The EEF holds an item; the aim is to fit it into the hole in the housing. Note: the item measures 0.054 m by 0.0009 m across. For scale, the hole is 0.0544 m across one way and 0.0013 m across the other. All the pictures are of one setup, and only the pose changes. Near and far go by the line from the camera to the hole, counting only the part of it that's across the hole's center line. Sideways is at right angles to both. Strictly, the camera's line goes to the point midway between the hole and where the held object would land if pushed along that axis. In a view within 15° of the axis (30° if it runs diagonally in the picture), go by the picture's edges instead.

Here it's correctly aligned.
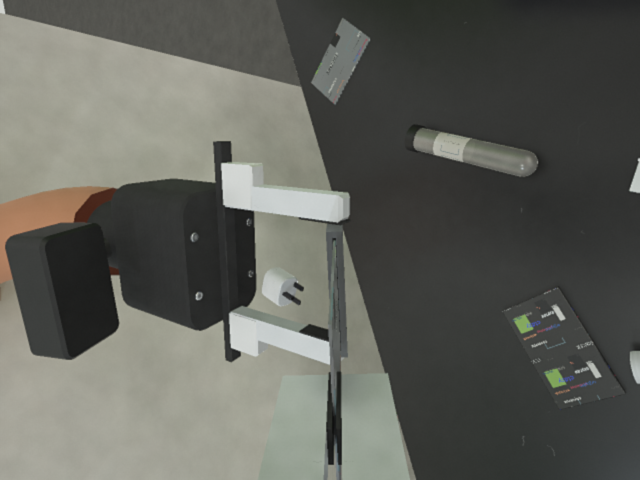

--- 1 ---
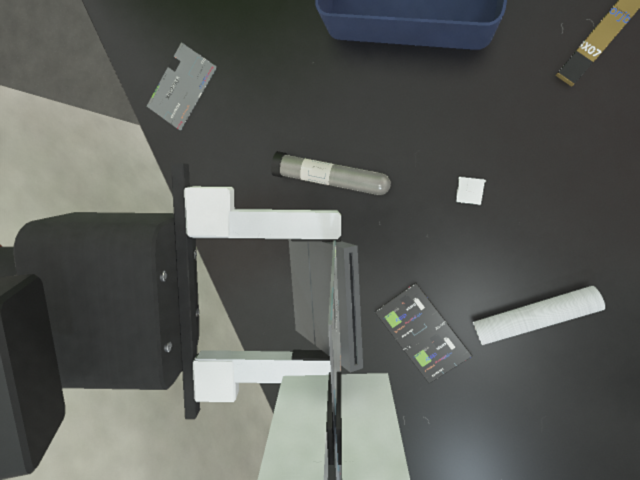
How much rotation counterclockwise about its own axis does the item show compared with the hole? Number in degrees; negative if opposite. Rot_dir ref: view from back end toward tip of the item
0
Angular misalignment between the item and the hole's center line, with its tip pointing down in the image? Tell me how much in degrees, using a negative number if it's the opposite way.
-19
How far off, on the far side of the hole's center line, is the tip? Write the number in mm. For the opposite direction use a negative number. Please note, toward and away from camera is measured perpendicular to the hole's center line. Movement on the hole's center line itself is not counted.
-13
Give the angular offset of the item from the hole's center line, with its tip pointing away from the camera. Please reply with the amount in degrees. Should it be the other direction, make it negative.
25
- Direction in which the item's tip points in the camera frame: [0.05, -0.23, 0.97]
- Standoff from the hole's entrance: 2 mm

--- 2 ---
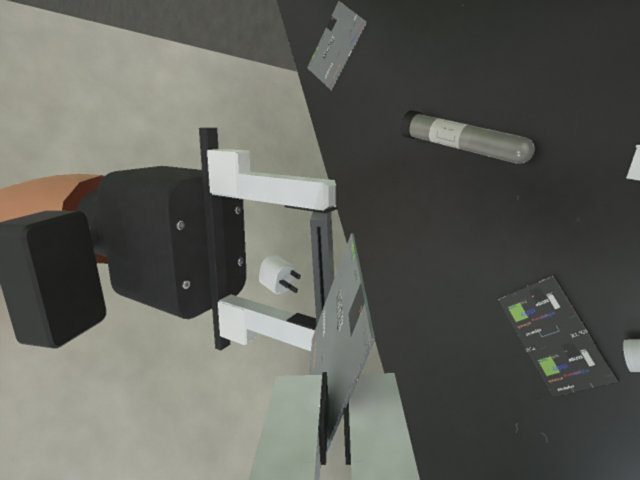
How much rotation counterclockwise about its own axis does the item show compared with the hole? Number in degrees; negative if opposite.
-22
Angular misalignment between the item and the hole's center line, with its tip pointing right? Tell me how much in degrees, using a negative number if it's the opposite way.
-2
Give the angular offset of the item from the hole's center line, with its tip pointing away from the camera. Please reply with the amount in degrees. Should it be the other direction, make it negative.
-2
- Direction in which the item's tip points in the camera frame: [0.02, -0.30, 0.95]
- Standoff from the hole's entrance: 2 mm

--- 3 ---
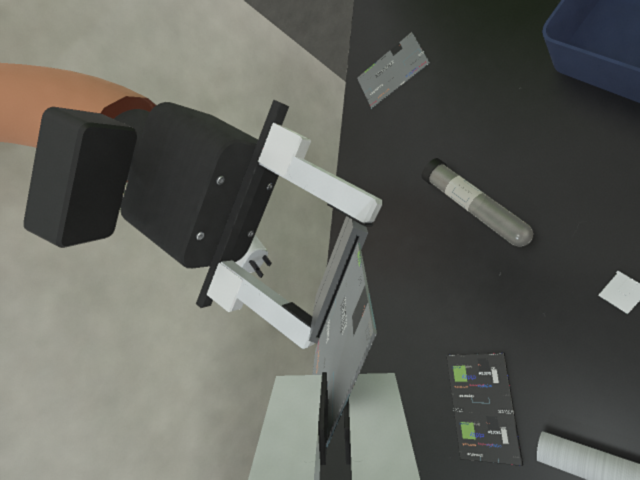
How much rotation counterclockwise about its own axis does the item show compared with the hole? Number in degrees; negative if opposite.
0
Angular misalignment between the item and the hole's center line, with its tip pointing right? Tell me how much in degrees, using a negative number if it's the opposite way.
0
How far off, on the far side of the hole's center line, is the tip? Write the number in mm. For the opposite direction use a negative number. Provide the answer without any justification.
0
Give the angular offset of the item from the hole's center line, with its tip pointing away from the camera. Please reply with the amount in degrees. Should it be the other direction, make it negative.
0
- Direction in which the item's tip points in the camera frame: [0.05, -0.24, 0.97]
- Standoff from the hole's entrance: 11 mm
